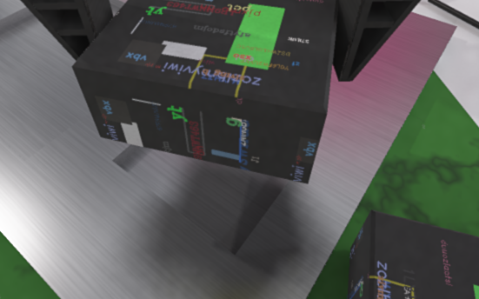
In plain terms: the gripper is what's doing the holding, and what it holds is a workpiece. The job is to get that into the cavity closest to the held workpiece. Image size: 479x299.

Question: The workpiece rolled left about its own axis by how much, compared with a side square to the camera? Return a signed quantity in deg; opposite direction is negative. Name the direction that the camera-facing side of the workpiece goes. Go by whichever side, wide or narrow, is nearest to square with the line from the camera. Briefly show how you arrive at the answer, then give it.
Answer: Across its bottom, its midline runs from (145, 73) to (314, 103)
Square to the camera, that would run from (139, 89) to (313, 86)
So it's rolled about 16° left
=> 16

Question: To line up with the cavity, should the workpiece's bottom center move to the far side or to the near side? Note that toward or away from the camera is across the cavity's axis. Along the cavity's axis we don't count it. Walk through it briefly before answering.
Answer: Bottom at (226, 87), cavity at (219, 148)
Gap along the axis ≈ 36.3 mm
Pushed straight in, it lands at (227, 153)
Its miss has a component of 5.5 px to the near side
Scale that way ≈ 2.09 px/mm
Offset = 5.5 / 2.09 = 2.6 mm
=> far side

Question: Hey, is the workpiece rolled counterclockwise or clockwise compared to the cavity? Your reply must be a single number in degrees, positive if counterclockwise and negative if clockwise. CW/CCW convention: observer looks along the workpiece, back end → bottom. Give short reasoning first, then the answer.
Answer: Across its bottom, its midline runs from (145, 73) to (314, 103)
Matched to the cavity, that would run from (163, 54) to (303, 128)
So it's rolled about 22° counterclockwise
=> 22

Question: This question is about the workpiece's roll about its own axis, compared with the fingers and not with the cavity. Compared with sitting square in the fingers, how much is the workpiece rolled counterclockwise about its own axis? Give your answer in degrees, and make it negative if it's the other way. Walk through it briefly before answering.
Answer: Across its bottom, its midline runs from (145, 73) to (314, 103)
Square in the fingers, that would run from (139, 89) to (313, 85)
So it's rolled about 16° clockwise
=> -16

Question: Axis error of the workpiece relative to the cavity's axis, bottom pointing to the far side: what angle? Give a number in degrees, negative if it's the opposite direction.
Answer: 0

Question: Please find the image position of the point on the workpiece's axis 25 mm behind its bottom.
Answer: (225, 23)

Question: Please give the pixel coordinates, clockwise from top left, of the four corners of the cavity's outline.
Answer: (112, 160), (208, 76), (321, 136), (234, 255)

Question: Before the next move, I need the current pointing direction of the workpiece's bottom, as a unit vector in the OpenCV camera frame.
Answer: [0.02, 0.71, 0.71]

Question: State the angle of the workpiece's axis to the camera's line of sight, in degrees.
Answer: 45°

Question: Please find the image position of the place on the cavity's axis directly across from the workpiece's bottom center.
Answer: (215, 82)
